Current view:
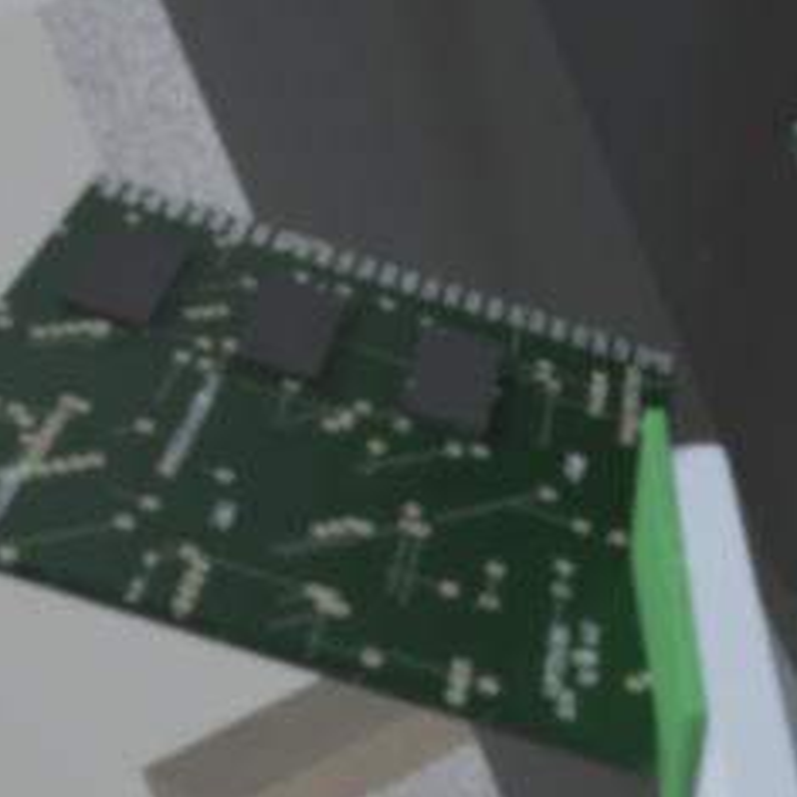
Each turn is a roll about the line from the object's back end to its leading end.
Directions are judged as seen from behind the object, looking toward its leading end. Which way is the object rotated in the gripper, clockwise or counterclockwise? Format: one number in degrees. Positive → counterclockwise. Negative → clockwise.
-16

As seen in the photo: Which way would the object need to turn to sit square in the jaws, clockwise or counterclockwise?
Counterclockwise

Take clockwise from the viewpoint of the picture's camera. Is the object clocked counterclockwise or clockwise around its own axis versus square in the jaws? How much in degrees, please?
16° clockwise
